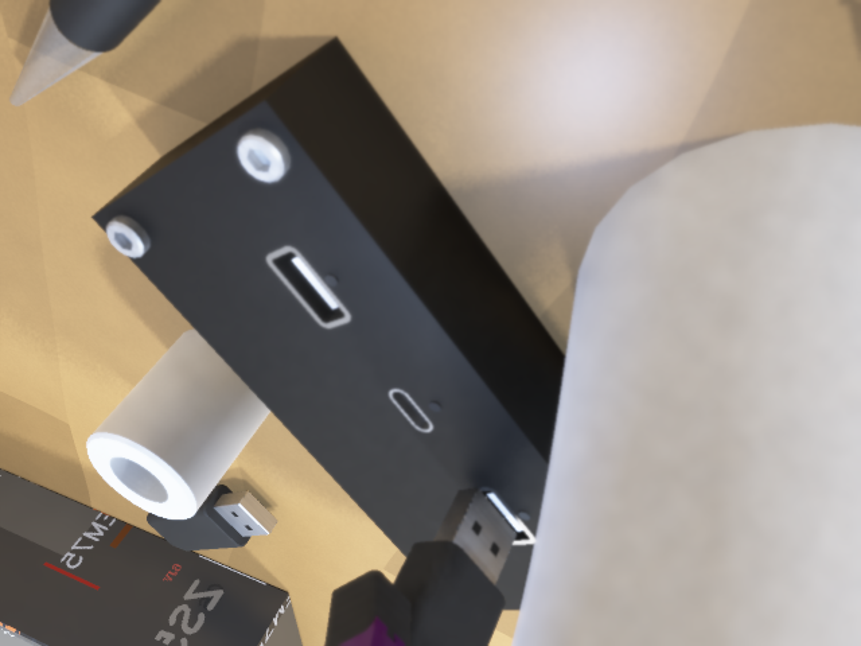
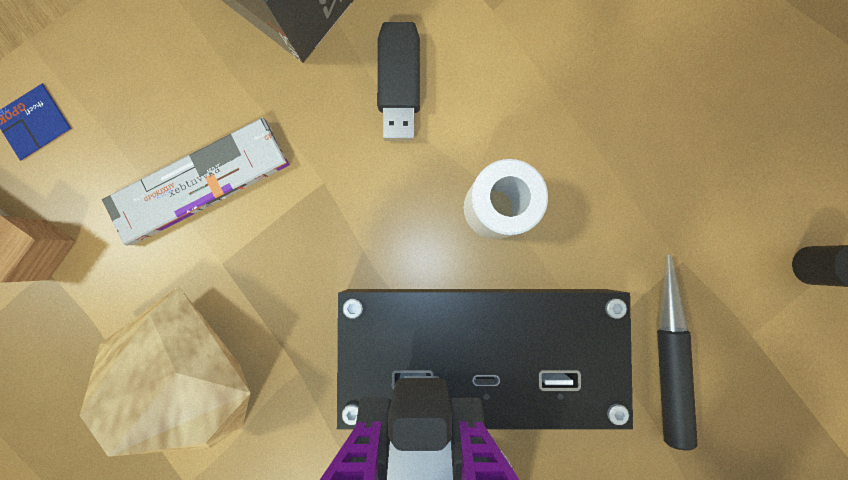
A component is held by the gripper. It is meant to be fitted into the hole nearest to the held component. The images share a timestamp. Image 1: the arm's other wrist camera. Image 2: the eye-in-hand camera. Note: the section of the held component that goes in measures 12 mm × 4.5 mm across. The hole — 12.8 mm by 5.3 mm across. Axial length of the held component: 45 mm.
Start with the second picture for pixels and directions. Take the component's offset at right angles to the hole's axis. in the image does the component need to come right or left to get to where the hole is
left
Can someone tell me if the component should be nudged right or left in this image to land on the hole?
It should be nudged left.
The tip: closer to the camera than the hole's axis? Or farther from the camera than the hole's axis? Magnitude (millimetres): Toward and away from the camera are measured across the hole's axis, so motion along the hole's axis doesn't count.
0.1 mm farther
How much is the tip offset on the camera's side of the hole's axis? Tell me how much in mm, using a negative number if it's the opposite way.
-0.1
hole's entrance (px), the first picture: (499, 516)
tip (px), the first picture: (488, 511)
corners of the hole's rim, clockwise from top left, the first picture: (467, 493), (490, 490), (531, 539), (507, 541)
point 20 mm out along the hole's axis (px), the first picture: (453, 619)
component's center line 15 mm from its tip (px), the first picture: (453, 588)
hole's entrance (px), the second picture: (412, 380)
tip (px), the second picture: (421, 382)
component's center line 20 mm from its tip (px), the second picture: (420, 401)
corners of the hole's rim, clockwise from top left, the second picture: (394, 372), (430, 372), (430, 388), (394, 388)
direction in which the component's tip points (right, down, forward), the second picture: [0.00, 0.05, 1.00]
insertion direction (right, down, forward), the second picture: [0.00, 0.05, 1.00]
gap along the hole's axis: 1.4 mm
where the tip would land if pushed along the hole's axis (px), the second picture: (421, 381)
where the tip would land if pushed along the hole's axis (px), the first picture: (491, 504)
